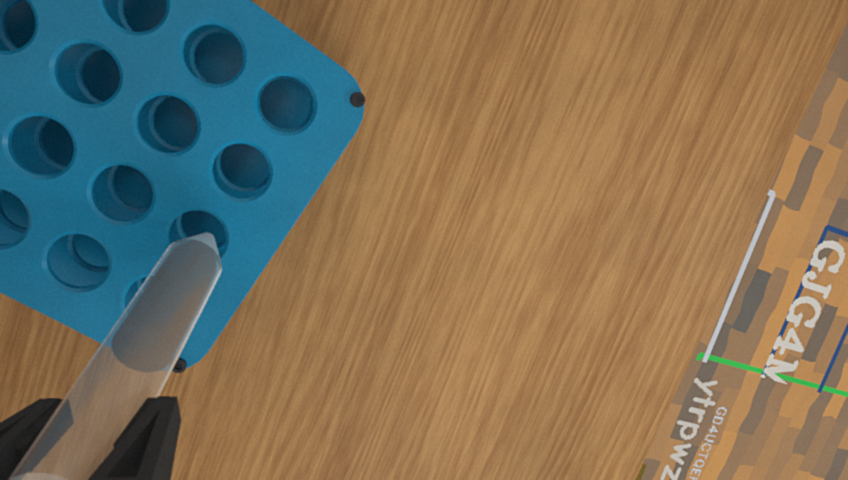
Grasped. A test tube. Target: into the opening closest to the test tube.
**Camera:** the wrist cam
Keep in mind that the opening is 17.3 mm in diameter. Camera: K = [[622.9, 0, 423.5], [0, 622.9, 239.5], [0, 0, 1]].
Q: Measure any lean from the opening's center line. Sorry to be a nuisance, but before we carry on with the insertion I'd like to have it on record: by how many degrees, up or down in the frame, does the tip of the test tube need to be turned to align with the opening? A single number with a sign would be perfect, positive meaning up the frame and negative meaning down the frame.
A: -17°

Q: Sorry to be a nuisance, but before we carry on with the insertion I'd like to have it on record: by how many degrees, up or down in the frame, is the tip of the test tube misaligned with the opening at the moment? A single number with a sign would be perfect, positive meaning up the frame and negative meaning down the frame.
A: +17°

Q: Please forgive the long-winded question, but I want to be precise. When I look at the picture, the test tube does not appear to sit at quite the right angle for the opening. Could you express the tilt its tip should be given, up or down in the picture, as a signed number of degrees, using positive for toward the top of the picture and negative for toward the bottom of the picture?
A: -17°

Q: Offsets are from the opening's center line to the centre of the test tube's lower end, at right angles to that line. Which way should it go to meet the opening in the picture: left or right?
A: Left

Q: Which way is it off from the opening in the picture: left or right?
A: Right

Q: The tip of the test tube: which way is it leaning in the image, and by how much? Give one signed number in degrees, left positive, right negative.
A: -11°

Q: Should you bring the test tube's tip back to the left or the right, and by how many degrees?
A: The left, 11°
